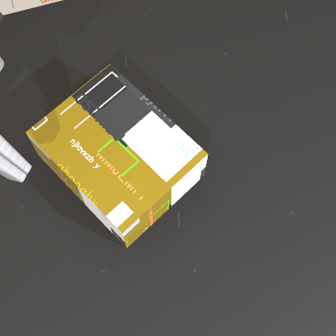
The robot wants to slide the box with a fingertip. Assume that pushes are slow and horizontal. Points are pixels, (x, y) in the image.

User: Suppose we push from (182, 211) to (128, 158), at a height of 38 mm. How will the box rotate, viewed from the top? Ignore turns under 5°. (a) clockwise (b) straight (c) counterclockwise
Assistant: b
